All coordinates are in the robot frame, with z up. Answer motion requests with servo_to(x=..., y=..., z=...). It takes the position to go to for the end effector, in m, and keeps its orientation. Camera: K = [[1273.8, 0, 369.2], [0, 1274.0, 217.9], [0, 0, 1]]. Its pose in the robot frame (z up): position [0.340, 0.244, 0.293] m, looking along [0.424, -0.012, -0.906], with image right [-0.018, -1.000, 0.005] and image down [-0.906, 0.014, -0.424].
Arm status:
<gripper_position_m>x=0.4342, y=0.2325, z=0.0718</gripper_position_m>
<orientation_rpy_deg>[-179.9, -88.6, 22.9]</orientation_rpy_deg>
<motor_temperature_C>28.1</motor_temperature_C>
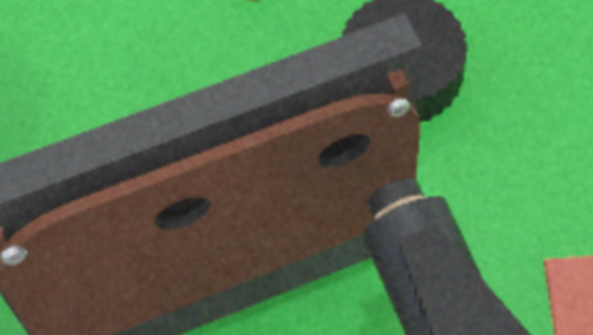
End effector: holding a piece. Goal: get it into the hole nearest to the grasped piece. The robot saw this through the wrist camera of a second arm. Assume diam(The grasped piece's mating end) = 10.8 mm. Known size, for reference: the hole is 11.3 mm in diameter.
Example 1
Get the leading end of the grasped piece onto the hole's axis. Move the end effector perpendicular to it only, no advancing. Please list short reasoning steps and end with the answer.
Now at x=0.4342, y=0.2325, z=0.0718
Move by x=-0.0019, y=0.0045, z=-0.0002
x: 0.4342 - 0.0019 = 0.4323
y: 0.2325 + 0.0045 = 0.2370
z: 0.0718 - 0.0002 = 0.0716
So: servo_to(x=0.4323, y=0.2370, z=0.0716)
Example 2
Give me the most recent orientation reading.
[-179.9, -88.6, 22.9]
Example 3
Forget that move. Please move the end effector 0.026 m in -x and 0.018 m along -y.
servo_to(x=0.4082, y=0.2145, z=0.0718)
